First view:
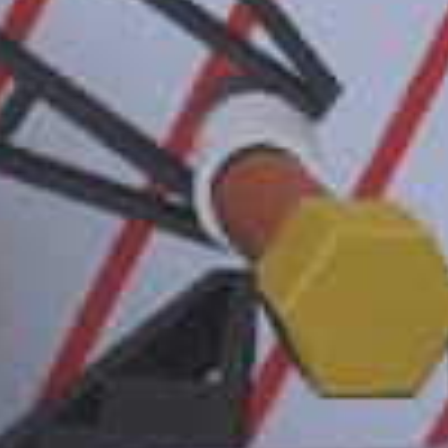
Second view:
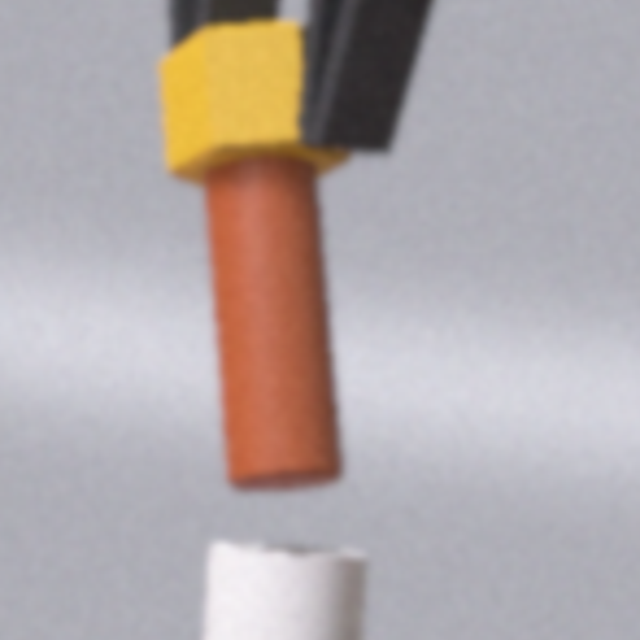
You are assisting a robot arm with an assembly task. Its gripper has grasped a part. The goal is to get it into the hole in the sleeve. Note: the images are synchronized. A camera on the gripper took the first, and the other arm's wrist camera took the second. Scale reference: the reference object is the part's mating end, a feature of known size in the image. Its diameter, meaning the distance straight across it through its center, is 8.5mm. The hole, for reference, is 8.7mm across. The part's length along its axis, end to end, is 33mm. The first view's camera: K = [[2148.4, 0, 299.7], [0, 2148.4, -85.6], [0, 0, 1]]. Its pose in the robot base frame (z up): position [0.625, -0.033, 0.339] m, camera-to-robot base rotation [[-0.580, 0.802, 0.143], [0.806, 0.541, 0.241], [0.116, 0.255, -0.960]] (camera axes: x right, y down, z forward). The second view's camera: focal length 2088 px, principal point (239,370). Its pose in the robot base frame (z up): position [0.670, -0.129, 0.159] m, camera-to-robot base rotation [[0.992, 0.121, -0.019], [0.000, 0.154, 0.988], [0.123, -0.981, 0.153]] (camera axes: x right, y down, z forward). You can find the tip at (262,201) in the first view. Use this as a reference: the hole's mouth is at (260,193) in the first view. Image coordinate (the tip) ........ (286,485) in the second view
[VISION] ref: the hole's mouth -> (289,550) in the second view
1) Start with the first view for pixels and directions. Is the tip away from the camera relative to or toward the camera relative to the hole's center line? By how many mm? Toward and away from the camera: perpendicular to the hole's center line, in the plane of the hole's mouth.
Toward, 0.6 mm
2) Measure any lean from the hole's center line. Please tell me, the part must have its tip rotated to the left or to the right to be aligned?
To the right.
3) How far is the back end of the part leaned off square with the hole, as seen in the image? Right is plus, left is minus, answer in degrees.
12°
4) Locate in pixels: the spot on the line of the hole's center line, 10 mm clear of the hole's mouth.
(265,226)
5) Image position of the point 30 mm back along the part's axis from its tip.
(365,303)
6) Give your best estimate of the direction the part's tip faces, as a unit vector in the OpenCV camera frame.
[-0.25, -0.11, 0.96]
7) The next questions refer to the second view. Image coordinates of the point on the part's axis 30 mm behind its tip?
(253,86)
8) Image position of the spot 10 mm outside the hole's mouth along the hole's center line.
(296,411)
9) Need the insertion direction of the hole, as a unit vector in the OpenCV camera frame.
[-0.06, 1.00, -0.03]
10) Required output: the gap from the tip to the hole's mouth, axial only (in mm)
4.7 mm
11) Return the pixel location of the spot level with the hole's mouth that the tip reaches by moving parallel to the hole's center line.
(282,550)
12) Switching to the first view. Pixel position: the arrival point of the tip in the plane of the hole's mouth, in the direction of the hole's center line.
(260,186)
